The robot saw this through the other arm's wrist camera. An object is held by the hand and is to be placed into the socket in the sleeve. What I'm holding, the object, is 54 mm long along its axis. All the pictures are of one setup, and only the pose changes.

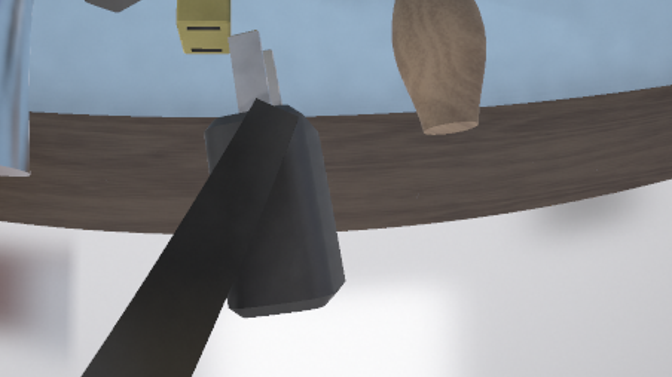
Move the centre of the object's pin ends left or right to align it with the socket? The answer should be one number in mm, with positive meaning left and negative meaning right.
10
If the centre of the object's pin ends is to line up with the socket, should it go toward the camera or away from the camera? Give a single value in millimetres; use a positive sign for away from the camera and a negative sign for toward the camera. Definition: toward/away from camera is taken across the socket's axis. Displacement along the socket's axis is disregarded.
0
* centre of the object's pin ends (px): [251, 43]
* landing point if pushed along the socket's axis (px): [251, 39]

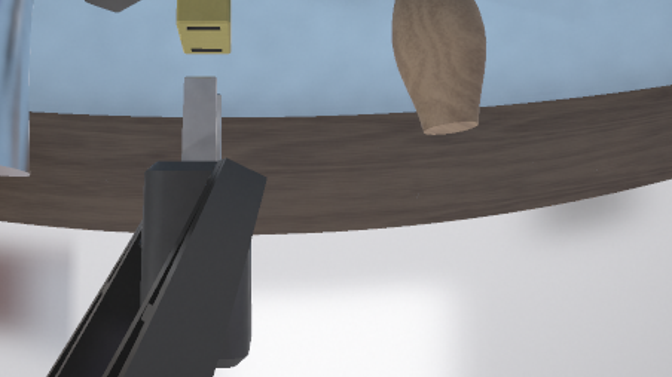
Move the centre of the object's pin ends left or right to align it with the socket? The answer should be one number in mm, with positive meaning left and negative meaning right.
0
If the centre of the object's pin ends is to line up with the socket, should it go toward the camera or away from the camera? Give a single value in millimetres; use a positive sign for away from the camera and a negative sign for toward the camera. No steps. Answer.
0
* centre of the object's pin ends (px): [204, 86]
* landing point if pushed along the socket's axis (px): [205, 40]

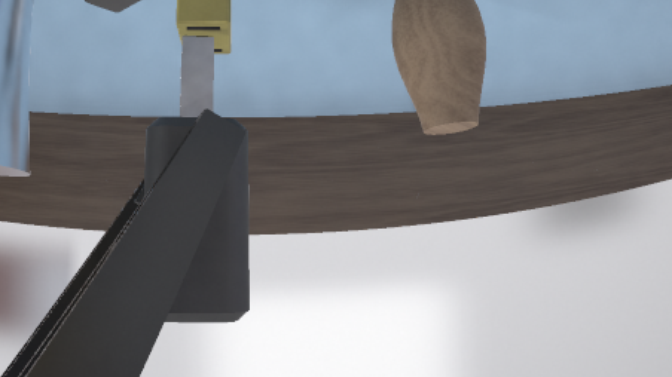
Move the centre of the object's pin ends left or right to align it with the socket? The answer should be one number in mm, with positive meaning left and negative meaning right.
-2
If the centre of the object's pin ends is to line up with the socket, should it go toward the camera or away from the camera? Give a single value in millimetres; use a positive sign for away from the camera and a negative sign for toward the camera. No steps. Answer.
1
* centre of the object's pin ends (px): [196, 46]
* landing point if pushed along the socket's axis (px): [197, 38]

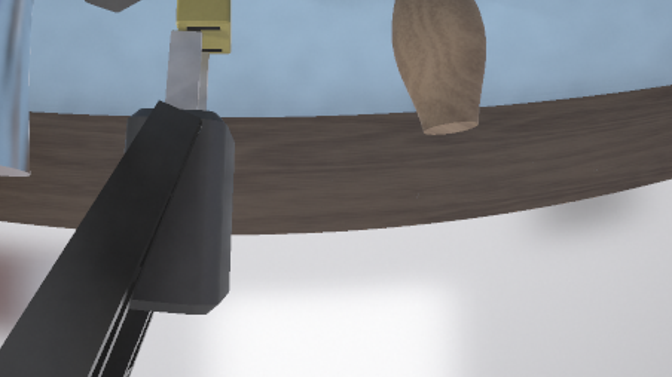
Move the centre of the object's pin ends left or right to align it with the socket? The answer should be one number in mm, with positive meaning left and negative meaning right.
-3
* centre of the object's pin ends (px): [191, 41]
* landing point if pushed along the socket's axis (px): [191, 39]

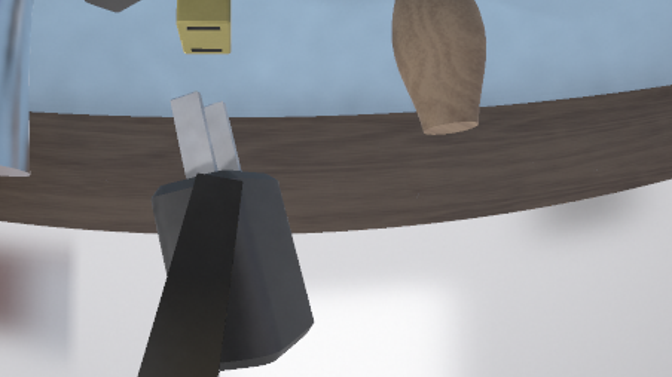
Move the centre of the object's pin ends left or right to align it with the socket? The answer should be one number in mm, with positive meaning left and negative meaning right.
-1
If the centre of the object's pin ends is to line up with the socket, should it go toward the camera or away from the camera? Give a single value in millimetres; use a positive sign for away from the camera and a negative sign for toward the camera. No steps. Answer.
-5
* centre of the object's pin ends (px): [198, 100]
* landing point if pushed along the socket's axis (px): [199, 47]

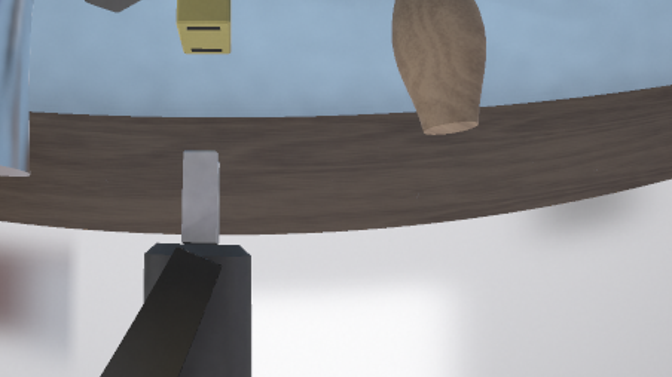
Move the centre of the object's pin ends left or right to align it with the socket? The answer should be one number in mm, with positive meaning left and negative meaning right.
0
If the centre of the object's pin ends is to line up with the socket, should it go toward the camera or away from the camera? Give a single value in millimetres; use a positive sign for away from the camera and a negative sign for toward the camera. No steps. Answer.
0
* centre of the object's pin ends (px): [202, 156]
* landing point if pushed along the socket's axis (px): [205, 39]

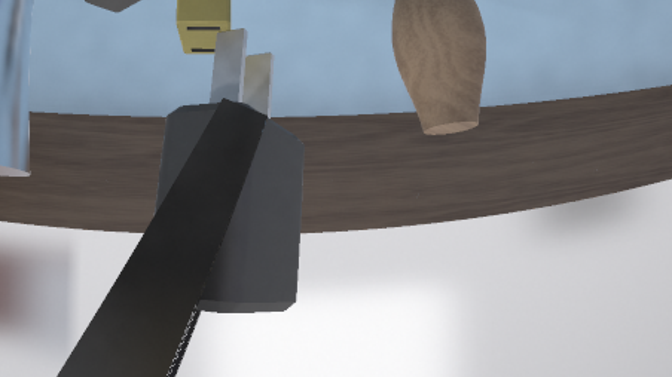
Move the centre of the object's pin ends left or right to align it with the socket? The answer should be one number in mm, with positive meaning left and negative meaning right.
9
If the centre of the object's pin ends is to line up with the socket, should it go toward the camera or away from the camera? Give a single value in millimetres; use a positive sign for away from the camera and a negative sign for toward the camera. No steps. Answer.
1
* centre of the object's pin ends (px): [246, 43]
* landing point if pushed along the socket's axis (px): [246, 39]
